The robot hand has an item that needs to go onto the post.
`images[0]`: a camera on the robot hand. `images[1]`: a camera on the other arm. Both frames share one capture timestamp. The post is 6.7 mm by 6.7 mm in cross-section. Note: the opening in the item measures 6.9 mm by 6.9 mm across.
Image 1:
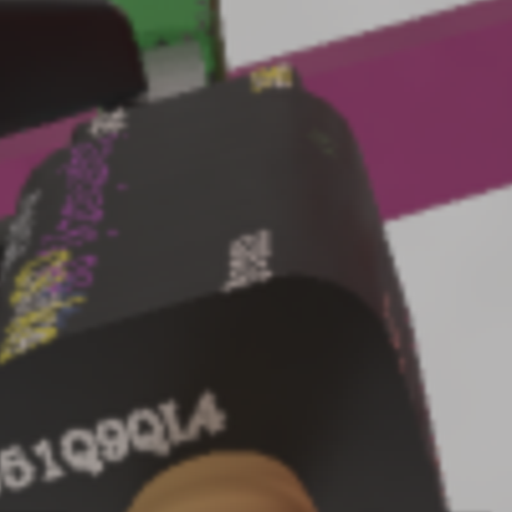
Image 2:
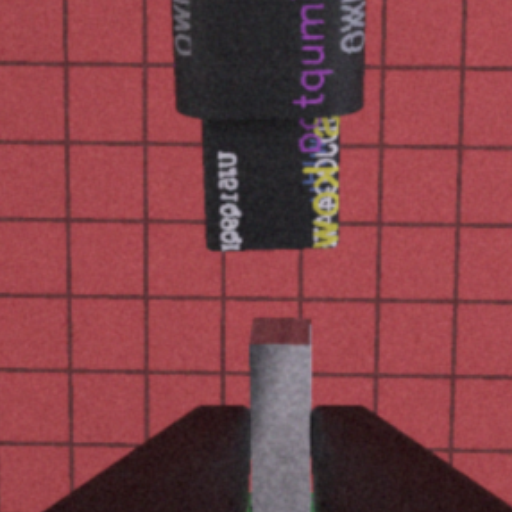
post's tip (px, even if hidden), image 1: x=163, y=183
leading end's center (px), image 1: x=215, y=203
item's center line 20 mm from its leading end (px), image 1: x=215, y=305
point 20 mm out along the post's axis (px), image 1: x=166, y=276
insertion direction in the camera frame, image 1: [-0.03, -0.19, 0.98]
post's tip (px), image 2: x=280, y=330
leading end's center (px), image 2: x=269, y=225
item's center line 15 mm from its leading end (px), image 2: x=268, y=96
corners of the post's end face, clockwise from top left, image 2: x=253, y=317, x=311, y=318, x=310, y=345, x=248, y=344
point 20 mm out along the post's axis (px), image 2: x=279, y=162
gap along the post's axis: 11 mm
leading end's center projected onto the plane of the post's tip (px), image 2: x=270, y=317
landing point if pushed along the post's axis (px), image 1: x=210, y=154
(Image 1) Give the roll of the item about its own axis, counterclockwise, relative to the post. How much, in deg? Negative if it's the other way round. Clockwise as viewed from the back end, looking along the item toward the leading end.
6
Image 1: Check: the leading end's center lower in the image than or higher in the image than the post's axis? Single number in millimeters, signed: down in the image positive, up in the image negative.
-2
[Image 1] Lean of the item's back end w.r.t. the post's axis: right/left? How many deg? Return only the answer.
1° left
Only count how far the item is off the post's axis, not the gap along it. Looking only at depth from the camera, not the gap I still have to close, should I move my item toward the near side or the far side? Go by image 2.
Toward the near side.
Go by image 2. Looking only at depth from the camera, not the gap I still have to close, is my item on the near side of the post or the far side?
It's on the far side.
